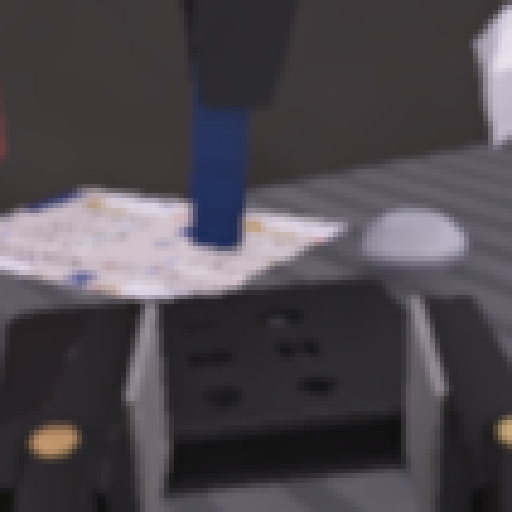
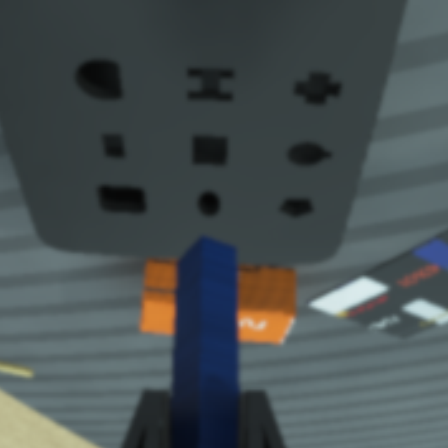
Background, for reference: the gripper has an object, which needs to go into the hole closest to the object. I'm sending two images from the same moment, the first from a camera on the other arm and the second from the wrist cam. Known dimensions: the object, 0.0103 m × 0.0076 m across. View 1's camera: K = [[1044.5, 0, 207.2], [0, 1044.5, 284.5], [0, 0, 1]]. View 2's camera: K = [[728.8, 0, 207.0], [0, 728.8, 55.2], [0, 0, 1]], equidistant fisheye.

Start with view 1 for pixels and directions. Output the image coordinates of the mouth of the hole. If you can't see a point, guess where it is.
[209, 358]
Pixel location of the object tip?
[217, 244]
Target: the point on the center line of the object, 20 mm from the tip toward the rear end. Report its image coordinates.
[220, 159]
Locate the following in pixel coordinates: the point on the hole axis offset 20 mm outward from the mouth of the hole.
[204, 279]
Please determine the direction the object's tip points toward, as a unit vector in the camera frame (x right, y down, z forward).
[-0.03, 0.93, 0.36]
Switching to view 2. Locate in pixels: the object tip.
[206, 254]
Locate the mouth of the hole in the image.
[209, 150]
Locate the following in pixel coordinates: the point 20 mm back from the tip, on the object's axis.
[205, 344]
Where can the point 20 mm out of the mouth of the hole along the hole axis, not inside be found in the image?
[204, 227]
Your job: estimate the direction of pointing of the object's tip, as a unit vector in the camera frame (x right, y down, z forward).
[0.01, -0.63, 0.77]
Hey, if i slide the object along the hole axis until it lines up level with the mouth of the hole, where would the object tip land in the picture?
[212, 141]
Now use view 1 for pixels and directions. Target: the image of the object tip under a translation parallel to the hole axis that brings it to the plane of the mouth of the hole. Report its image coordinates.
[224, 357]
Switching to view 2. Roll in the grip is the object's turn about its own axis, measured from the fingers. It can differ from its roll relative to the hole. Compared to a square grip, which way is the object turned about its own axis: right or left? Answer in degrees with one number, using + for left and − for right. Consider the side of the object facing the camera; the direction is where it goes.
-30
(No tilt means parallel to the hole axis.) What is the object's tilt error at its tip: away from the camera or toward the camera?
The tip is off by 5° away from the camera.
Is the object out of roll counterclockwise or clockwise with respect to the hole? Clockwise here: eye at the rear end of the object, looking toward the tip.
clockwise
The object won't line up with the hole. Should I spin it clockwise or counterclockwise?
Spin it 30° counterclockwise.
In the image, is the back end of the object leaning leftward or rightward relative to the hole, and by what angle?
Rightward, 2°
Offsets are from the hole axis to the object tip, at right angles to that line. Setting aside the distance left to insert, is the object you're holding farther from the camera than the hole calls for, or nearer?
Nearer
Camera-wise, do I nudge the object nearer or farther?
farther
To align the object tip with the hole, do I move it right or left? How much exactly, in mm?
0.6 mm left
